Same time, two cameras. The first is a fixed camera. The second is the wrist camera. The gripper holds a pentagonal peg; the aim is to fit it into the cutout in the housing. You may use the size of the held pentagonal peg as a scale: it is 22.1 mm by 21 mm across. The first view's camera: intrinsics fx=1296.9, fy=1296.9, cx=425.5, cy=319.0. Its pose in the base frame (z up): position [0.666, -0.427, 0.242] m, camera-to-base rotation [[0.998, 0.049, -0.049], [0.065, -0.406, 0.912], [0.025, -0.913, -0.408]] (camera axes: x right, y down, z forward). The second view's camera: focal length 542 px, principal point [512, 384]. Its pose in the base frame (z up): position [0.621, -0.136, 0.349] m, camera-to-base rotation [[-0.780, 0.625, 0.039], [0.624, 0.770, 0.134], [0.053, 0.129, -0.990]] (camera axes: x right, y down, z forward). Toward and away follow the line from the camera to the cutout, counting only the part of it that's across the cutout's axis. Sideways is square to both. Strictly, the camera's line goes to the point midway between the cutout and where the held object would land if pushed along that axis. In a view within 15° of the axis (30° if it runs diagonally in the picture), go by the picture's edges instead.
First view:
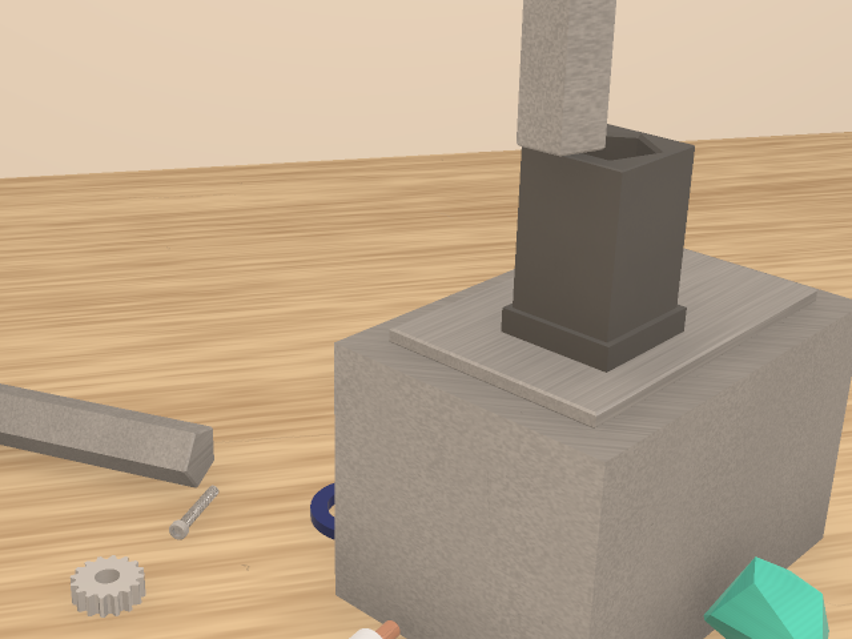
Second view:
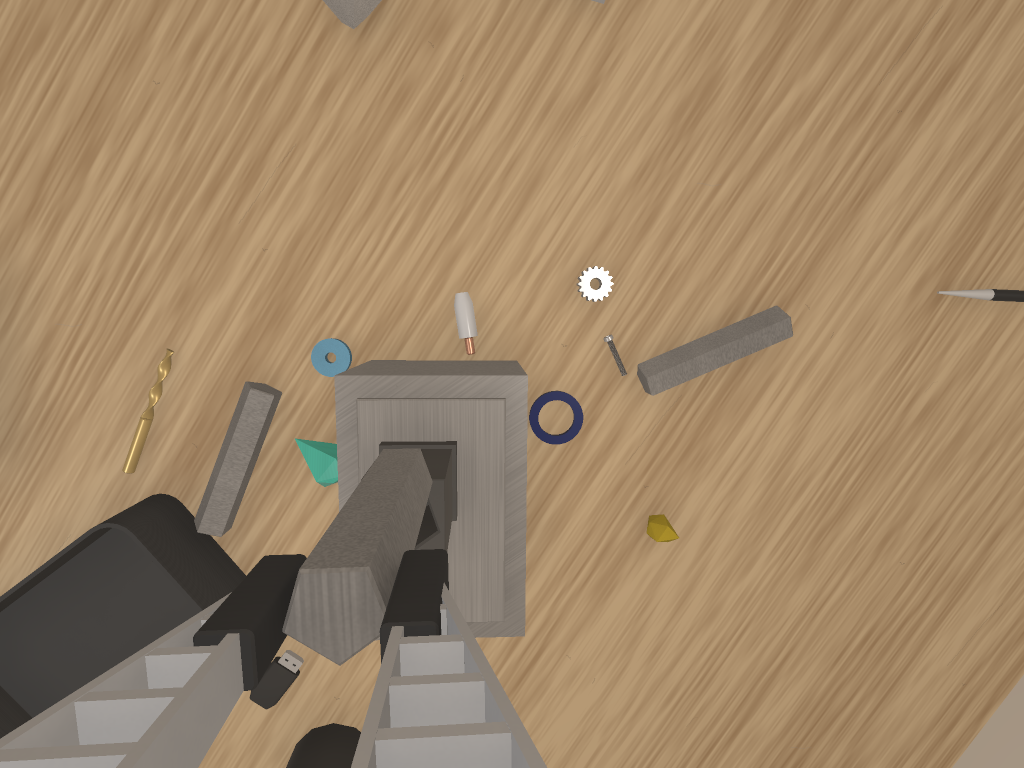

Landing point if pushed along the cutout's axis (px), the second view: [404, 469]
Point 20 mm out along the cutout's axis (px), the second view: [395, 543]
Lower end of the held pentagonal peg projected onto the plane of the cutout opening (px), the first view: [559, 159]
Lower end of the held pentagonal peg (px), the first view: [560, 144]
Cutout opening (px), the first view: [608, 144]
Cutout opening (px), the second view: [403, 521]

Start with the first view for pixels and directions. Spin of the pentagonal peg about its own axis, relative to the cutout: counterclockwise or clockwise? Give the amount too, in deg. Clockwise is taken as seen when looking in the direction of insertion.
Counterclockwise, 1.0°
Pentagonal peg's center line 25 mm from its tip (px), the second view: [392, 494]

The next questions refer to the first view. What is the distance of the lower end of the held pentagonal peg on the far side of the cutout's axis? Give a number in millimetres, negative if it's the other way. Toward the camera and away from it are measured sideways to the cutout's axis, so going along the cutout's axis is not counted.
-16.6

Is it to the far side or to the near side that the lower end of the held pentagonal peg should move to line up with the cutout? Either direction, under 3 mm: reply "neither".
Far side

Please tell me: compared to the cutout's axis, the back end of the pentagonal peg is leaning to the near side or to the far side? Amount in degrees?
Far side, 0.3°

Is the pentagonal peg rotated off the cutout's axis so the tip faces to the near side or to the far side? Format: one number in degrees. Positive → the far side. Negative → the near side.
-0.3
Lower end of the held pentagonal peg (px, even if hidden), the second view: [402, 472]
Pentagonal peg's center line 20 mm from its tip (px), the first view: [565, 65]

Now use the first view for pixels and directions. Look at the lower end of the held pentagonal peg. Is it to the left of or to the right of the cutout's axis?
Left
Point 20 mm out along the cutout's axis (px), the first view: [615, 69]
